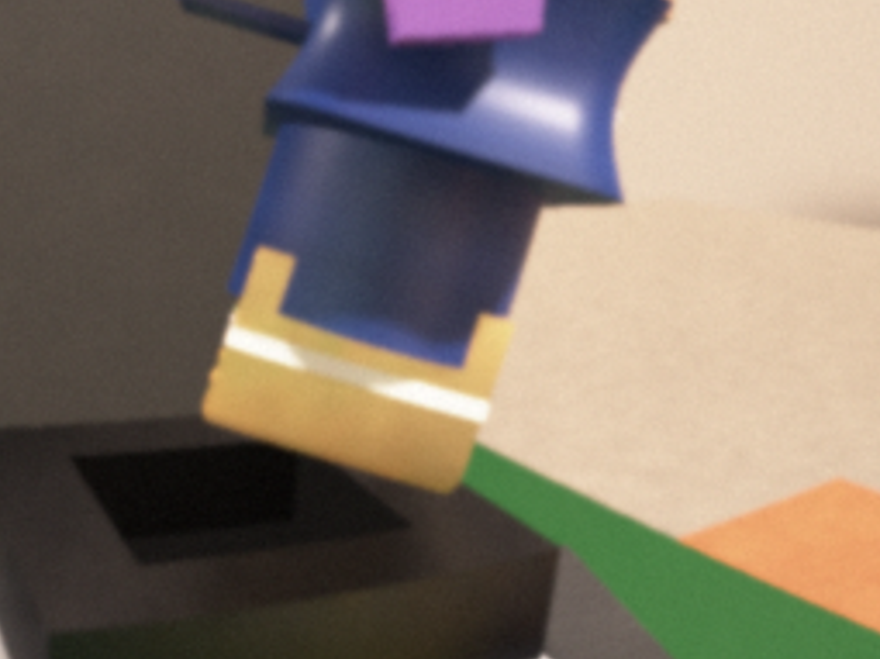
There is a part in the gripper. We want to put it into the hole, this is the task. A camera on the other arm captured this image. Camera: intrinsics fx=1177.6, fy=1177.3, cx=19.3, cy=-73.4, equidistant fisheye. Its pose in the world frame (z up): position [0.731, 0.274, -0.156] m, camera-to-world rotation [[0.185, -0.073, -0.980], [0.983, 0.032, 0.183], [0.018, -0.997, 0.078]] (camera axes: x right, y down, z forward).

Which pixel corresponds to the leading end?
(320, 435)
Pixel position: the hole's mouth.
(231, 493)
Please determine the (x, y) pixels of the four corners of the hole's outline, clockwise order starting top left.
(68, 456), (300, 435), (414, 526), (138, 566)
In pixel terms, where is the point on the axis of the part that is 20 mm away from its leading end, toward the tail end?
(430, 102)
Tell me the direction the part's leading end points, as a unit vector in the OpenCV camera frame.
[-0.32, 0.93, -0.16]
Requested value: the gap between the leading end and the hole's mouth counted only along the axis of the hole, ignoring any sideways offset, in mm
4.5 mm
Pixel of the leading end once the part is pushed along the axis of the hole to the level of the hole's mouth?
(314, 505)
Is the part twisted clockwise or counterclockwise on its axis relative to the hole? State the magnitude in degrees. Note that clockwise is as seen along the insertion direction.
clockwise, 24°
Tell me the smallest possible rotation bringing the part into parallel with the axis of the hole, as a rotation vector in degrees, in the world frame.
[19, 3, 0]
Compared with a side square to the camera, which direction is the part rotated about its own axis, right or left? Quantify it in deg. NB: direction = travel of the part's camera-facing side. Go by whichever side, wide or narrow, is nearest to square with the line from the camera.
right, 6°
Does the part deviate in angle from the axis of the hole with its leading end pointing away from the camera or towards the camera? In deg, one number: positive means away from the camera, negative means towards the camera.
-10
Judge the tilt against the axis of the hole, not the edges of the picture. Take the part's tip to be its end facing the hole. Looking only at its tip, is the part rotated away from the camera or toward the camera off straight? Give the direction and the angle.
Toward the camera, 10°
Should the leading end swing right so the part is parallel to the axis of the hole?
yes
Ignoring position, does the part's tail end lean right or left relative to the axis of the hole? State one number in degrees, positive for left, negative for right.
-16
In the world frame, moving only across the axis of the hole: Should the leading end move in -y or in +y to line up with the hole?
-y
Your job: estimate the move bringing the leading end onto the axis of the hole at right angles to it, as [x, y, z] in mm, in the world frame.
[-3.2, -4.0, 0.0]
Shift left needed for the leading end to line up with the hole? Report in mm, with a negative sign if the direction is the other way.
4.9
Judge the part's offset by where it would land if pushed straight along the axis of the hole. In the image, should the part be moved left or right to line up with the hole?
Left
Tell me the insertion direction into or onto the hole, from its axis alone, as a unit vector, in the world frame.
[-0.01, 0.00, -1.00]
